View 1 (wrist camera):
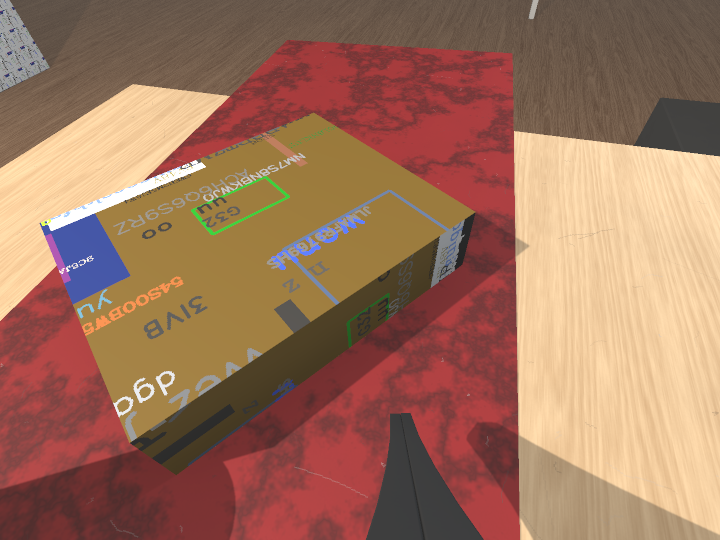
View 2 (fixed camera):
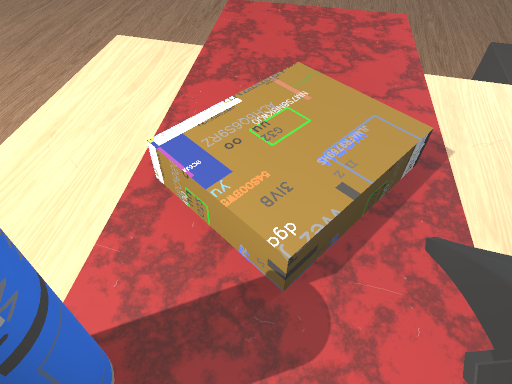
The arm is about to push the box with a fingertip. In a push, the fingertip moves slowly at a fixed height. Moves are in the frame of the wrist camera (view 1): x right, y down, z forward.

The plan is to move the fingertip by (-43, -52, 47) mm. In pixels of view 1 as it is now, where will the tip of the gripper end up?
(296, 271)

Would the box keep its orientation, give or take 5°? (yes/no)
yes

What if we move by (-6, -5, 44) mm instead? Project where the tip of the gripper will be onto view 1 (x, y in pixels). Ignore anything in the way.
(376, 374)
